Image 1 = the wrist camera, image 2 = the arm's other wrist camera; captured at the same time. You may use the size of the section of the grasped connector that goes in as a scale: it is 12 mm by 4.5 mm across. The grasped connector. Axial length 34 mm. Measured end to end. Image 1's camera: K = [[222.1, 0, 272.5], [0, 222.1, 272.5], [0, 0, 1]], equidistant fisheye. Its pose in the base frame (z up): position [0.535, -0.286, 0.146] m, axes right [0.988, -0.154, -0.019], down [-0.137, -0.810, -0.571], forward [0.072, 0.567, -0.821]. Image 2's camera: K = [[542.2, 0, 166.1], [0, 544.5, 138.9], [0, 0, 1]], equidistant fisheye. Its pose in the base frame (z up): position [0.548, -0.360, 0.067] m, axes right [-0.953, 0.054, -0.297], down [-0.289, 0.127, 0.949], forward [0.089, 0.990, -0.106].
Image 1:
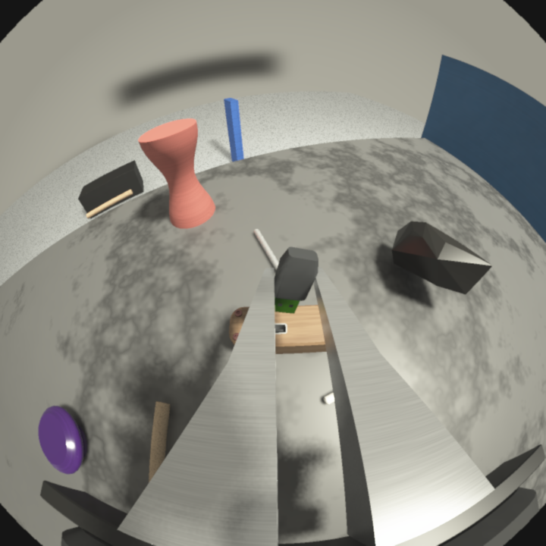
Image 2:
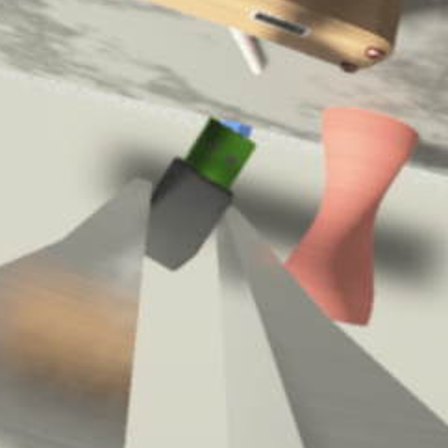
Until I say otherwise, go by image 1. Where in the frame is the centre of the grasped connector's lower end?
(282, 309)
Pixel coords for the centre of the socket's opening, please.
(275, 328)
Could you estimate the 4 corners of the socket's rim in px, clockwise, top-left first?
(264, 324), (285, 324), (285, 332), (264, 332)
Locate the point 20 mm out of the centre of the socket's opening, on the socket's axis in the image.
(274, 315)
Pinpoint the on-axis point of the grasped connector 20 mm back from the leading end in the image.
(293, 280)
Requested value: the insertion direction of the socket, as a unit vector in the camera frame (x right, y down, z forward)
[0.02, 0.57, 0.82]
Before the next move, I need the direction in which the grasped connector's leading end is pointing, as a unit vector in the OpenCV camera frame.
[-0.21, 0.74, 0.64]
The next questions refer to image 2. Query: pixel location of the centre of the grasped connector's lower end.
(233, 129)
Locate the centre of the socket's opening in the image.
(280, 23)
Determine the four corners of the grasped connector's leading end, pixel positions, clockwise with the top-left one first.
(210, 114), (254, 142), (257, 145), (211, 116)
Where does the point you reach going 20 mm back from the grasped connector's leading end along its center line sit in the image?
(186, 204)
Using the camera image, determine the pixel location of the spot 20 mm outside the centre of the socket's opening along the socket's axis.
(258, 103)
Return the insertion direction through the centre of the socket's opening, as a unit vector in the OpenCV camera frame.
[0.30, -0.95, 0.11]
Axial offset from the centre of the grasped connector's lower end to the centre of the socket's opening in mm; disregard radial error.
27.4 mm
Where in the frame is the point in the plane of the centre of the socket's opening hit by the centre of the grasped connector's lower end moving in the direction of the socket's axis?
(265, 18)
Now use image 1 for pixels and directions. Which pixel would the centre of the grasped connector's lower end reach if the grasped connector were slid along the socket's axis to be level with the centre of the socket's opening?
(281, 328)
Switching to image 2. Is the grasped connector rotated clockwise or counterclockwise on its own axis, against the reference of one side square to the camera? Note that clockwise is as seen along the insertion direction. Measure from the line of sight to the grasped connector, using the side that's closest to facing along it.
Clockwise
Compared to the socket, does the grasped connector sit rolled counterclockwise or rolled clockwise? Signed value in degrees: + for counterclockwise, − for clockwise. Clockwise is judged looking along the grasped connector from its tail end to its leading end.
0
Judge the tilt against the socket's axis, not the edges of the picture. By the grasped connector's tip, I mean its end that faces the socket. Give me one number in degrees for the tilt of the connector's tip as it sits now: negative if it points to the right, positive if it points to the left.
-16°
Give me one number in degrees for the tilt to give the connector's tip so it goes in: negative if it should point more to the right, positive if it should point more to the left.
+16°
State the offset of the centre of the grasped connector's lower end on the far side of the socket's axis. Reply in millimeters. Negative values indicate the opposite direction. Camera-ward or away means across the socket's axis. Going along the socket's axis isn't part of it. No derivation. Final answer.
-0.8
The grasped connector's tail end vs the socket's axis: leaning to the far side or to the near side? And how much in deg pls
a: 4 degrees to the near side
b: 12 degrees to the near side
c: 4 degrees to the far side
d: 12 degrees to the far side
d
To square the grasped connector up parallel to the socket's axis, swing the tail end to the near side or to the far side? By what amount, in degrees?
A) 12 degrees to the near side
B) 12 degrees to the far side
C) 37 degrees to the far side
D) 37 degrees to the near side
A
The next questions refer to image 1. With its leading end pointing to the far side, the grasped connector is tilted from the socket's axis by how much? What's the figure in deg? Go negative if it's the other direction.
-15
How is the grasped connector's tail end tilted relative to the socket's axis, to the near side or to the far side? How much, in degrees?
15 degrees to the far side
